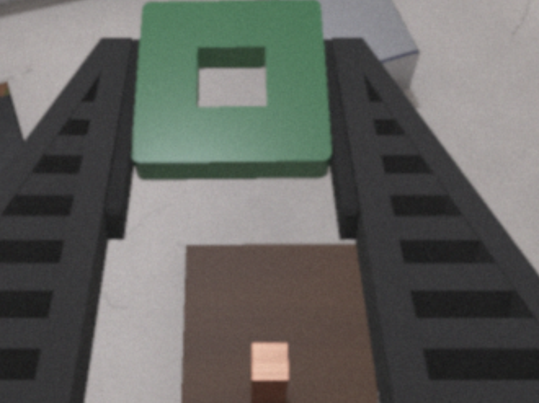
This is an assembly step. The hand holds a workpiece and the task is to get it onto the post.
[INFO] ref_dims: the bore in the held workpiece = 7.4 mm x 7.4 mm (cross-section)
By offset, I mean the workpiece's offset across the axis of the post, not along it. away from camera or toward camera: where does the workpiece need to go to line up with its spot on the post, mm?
toward camera, 10 mm
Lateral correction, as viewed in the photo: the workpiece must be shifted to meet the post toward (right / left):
Right
